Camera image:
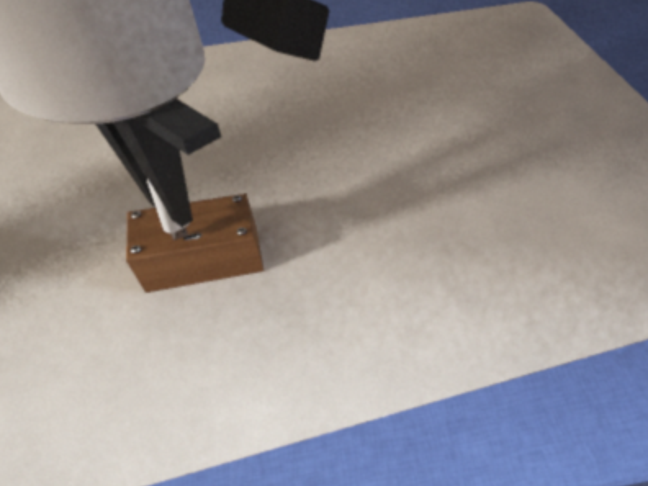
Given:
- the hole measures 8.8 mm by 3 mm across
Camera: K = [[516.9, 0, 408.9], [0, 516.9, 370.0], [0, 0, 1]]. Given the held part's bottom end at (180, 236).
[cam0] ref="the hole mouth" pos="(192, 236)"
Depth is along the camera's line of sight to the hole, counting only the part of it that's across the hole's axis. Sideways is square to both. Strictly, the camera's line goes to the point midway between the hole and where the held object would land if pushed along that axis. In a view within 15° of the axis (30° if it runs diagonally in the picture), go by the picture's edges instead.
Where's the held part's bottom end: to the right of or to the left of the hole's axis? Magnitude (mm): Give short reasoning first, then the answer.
Lower end at (180, 236), hole at (192, 236)
Gap along the axis ≈ 1.5 mm
Pushed straight in, it lands at (181, 238)
Its miss has a component of 10.9 px left
Scale that way ≈ 2.01 px/mm
Offset = 10.9 / 2.01 = 5.4 mm
=> 5.4 mm left

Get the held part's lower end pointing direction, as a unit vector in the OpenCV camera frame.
[-0.13, 0.56, 0.82]

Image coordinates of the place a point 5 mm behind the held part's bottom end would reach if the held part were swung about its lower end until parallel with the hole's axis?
(177, 229)

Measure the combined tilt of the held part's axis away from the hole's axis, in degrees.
6
